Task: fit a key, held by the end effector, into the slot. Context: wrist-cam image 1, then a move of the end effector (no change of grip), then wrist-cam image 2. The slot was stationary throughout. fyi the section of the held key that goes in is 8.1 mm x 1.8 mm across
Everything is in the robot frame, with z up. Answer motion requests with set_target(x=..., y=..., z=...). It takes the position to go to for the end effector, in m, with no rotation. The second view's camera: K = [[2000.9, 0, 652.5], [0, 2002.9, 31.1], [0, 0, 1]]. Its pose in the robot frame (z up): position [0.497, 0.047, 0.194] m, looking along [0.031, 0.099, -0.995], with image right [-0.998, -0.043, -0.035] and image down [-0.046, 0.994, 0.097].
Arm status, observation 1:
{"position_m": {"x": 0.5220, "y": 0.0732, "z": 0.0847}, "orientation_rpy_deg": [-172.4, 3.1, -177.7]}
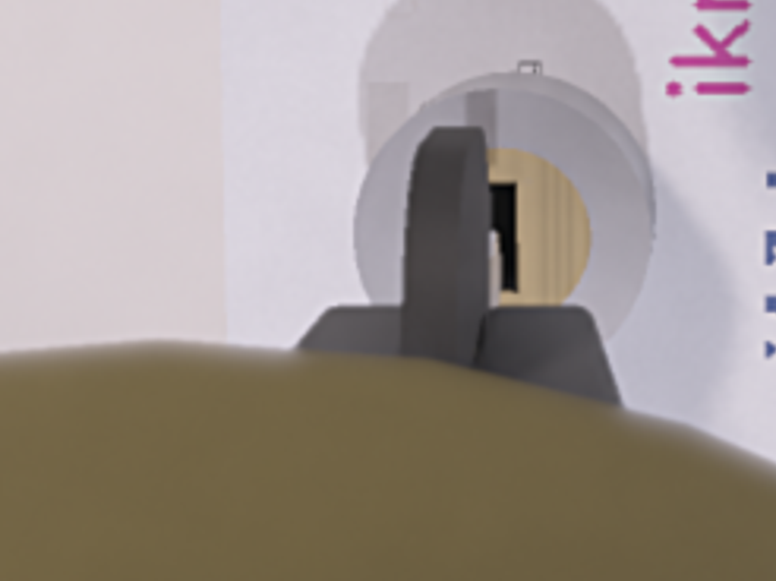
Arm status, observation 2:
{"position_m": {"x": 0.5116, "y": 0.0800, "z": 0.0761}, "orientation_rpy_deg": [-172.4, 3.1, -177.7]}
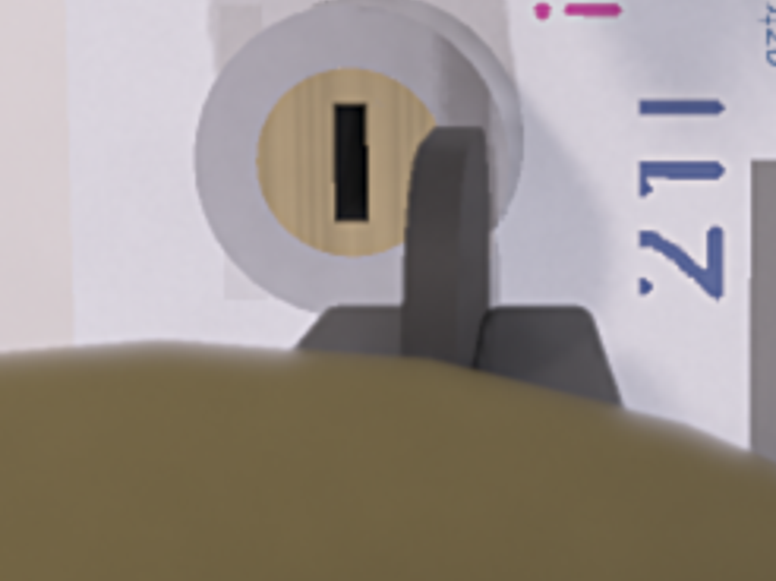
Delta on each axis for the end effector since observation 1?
{"x": -0.0104, "y": 0.0068, "z": -0.0086}

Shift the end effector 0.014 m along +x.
set_target(x=0.5256, y=0.0800, z=0.0761)
